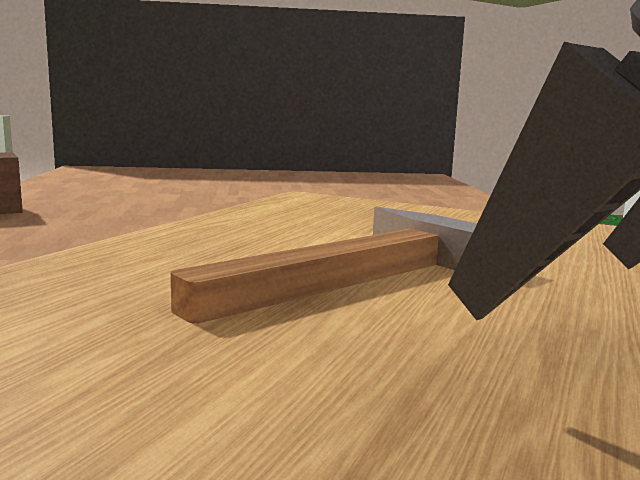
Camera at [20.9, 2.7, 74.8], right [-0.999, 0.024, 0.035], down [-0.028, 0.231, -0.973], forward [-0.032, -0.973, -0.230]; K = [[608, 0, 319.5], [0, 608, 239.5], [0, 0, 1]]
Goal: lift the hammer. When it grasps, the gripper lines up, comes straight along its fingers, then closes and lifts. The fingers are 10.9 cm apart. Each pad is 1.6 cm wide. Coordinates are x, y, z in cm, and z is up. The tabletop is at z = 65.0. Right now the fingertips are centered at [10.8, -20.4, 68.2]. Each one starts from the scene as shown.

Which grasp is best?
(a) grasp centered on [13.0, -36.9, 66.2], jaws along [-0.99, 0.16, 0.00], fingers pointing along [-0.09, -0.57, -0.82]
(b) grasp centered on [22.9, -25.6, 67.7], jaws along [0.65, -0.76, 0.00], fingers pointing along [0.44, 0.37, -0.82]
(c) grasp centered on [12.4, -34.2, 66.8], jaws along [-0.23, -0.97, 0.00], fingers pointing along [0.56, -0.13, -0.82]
(a)

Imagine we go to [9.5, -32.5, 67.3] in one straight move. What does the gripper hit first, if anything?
Nothing

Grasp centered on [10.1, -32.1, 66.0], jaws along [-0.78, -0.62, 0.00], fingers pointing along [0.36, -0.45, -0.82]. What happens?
It's held firmly, and lifts cleanly.

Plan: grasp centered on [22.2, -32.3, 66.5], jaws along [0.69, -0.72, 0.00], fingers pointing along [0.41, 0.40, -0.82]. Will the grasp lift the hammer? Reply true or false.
false

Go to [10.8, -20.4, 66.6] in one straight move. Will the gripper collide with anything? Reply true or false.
false

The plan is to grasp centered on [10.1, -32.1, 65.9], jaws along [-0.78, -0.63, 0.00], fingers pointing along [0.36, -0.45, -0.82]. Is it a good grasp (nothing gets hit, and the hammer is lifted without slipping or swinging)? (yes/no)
yes

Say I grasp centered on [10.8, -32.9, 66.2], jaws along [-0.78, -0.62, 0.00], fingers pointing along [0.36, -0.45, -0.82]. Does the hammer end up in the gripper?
Yes.

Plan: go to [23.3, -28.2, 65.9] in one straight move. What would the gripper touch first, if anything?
The hammer
